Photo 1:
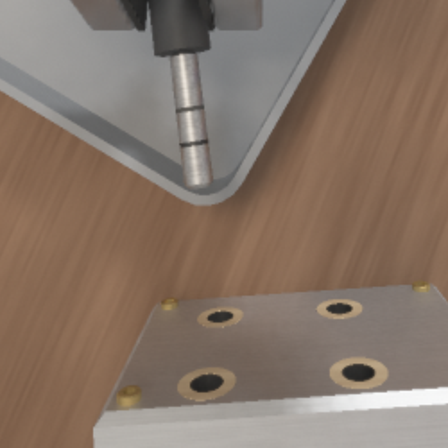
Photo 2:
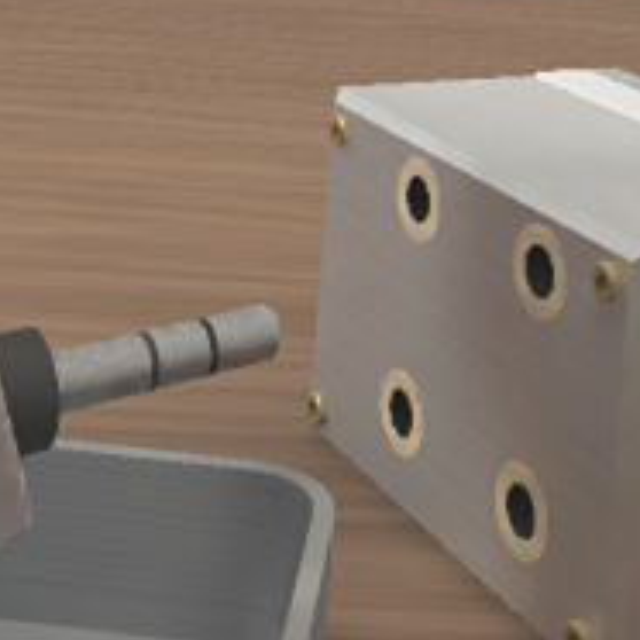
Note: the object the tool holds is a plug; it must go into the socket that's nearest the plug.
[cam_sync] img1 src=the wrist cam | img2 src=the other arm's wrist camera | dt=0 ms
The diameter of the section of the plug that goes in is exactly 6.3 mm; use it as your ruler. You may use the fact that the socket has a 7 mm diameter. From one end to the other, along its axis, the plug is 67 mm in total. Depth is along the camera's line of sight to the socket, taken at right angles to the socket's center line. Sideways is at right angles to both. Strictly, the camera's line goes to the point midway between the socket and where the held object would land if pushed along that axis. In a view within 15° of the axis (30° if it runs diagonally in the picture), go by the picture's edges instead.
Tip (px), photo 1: (199,187)
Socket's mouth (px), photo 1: (206,383)
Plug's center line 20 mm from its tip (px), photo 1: (188,95)
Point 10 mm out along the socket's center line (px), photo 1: (204,331)
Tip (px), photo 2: (272,330)
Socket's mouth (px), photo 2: (539,271)
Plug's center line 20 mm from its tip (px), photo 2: (119,367)
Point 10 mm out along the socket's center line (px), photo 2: (475,279)
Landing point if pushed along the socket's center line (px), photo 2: (537,294)
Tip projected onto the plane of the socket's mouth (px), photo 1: (209,374)
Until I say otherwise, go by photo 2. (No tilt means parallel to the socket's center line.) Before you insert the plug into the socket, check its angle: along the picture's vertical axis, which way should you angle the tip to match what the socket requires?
Down
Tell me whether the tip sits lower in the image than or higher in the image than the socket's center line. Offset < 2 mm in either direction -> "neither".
Lower
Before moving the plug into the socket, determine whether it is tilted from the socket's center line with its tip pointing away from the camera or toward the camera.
Away
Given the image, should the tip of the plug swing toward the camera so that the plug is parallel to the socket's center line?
Yes
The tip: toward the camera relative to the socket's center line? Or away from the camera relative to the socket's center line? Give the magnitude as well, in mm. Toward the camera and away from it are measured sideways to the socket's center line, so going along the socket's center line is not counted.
1 mm away
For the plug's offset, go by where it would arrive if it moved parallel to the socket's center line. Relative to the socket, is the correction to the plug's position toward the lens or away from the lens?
Toward the lens
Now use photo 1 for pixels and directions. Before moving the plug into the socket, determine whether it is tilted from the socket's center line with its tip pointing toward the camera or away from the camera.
Toward
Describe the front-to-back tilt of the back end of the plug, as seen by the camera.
Leaning away from the camera
